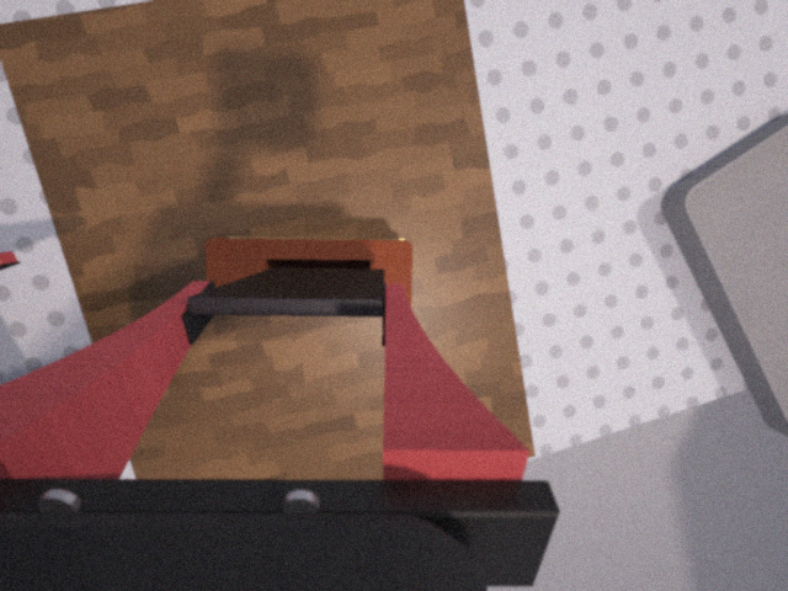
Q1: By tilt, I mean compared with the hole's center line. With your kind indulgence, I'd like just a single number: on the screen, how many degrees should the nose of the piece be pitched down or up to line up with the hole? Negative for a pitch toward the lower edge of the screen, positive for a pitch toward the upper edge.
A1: -1.9°
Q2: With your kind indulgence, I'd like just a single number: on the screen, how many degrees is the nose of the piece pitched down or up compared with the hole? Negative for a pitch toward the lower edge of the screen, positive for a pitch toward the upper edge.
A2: +1.9°
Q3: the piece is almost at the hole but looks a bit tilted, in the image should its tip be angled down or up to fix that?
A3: its tip should be angled down.
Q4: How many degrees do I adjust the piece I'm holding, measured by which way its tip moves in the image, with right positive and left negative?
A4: -4.8°
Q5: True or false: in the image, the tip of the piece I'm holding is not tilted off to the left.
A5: True
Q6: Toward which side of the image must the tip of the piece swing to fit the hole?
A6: Left
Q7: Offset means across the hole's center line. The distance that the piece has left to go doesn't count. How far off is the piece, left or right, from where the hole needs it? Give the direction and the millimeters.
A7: 7.0 mm right
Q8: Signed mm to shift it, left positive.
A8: 7.0 mm
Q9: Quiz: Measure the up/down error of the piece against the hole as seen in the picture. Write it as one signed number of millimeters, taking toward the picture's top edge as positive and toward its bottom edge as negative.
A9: -2.2 mm
